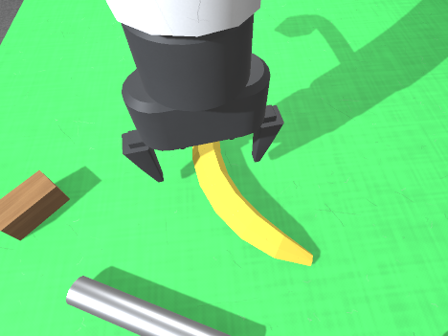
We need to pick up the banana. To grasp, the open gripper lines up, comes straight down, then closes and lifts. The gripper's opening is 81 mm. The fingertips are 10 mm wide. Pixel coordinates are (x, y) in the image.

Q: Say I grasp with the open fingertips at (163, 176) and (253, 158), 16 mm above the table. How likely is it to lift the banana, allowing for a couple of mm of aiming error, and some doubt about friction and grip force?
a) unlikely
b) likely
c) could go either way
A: c
